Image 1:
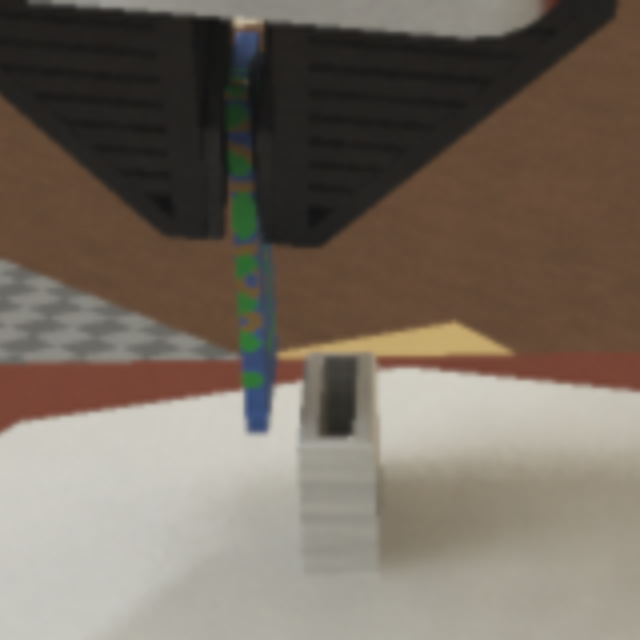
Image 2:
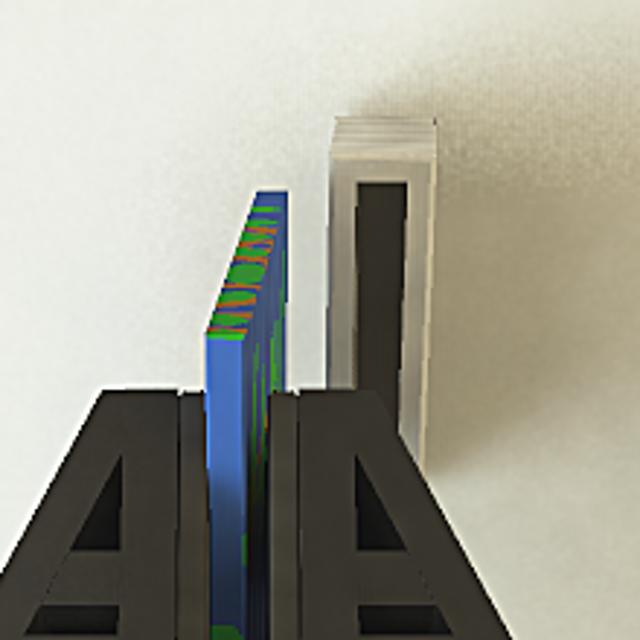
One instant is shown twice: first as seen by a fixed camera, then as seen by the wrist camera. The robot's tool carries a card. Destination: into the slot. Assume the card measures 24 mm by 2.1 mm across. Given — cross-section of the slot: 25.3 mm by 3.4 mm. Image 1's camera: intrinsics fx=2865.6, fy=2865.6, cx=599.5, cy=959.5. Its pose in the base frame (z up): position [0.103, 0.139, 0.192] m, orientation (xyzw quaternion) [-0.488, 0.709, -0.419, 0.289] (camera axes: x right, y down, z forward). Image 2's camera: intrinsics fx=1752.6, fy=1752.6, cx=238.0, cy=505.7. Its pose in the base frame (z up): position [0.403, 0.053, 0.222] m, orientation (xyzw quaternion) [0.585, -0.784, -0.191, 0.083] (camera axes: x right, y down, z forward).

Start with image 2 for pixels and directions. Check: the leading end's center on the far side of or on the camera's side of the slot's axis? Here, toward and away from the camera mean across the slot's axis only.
far side

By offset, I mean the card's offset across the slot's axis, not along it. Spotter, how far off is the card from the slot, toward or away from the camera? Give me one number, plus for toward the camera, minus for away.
-0.9 mm
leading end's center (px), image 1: [262, 395]
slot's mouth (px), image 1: [338, 395]
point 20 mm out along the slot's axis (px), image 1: [328, 188]
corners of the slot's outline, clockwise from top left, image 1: [323, 356], [357, 356], [354, 436], [317, 437]
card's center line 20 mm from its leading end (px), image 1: [250, 188]
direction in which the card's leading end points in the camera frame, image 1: [0.00, 0.88, 0.48]
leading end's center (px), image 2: [272, 359]
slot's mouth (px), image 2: [376, 361]
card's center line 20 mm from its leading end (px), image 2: [246, 466]
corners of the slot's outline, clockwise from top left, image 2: [356, 181], [407, 182], [395, 528], [347, 526]
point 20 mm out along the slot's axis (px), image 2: [369, 469]
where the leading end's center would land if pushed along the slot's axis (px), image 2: [272, 358]
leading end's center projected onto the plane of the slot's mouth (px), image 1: [262, 396]
